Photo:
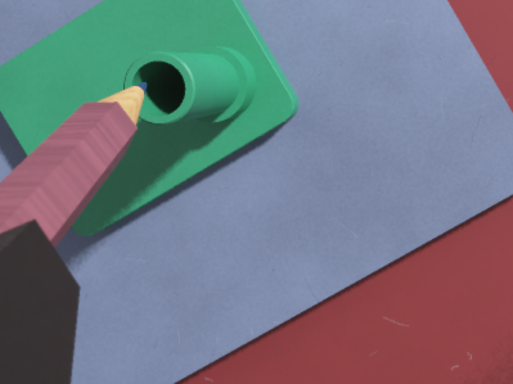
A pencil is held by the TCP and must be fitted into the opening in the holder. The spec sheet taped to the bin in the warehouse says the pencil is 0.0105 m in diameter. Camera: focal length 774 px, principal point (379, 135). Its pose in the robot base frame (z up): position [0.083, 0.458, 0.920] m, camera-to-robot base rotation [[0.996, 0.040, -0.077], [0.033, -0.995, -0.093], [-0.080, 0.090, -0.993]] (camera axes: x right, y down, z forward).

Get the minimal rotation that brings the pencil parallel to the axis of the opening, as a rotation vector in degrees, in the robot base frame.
[-15, -7, 0]
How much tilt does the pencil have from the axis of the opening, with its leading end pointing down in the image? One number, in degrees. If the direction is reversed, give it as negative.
-16
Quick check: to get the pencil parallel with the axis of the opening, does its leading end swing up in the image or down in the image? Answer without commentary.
Down
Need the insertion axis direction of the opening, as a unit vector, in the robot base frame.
[0.00, 0.00, -1.00]
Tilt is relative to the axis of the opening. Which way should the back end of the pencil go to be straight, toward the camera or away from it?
Away from the camera, by 5°.
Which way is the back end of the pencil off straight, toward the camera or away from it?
Toward the camera, by 5°.
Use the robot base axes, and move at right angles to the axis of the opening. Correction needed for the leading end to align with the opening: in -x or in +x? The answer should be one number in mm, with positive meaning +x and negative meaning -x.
0.4
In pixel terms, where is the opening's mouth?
(158, 88)
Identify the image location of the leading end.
(144, 84)
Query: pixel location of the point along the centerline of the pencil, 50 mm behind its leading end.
(48, 192)
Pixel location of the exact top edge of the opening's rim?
(155, 60)
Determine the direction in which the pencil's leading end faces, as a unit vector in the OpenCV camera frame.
[-0.03, -0.35, 0.94]
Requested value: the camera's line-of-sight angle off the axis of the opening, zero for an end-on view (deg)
21 degrees
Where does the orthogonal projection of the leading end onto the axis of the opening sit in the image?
(146, 89)
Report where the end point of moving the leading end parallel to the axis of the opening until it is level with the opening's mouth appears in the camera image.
(156, 83)
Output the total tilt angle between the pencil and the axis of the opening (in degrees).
16 degrees
